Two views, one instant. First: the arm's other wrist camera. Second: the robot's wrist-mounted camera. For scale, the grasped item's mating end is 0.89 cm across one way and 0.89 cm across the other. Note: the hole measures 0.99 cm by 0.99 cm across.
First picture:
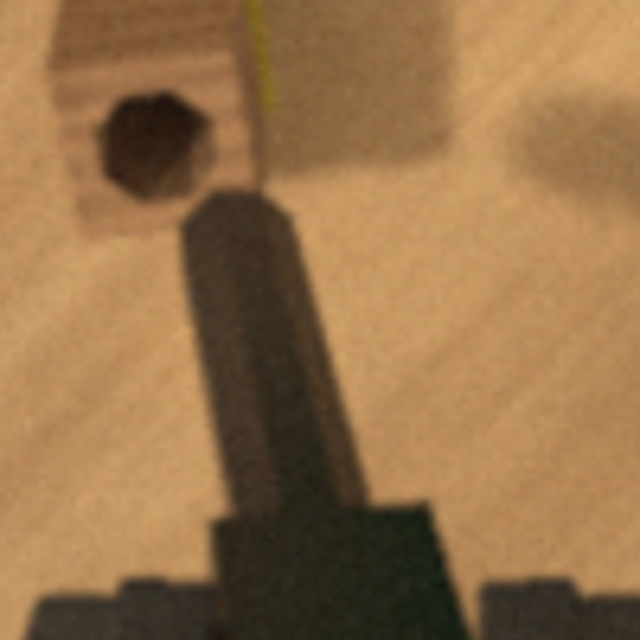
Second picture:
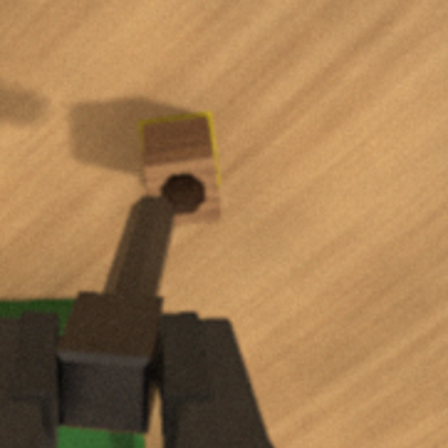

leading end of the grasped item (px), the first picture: [235, 239]
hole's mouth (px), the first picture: [155, 147]
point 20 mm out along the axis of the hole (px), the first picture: [146, 256]
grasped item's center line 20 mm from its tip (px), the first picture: [267, 375]
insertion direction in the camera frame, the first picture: [-0.03, -0.28, 0.96]
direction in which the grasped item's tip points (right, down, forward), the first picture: [-0.15, -0.32, 0.93]
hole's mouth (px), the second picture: [182, 194]
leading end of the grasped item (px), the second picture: [152, 215]
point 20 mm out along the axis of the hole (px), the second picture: [186, 237]
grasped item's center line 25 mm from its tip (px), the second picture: [137, 271]
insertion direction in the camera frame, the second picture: [0.03, -0.25, 0.97]
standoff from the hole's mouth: 14.0 mm
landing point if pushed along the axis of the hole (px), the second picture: [152, 186]
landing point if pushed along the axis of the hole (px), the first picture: [236, 165]

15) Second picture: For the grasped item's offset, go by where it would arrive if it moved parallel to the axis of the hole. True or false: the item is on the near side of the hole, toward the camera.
True

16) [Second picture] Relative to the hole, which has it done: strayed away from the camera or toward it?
toward

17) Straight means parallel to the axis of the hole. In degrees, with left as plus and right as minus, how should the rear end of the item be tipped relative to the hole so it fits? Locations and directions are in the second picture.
-6°

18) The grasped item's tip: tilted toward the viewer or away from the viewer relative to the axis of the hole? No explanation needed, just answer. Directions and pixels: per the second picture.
away

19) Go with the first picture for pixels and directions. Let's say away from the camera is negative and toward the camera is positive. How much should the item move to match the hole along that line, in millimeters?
+1.2 mm

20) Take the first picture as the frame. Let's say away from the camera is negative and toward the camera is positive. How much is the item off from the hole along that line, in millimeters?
-1.2 mm
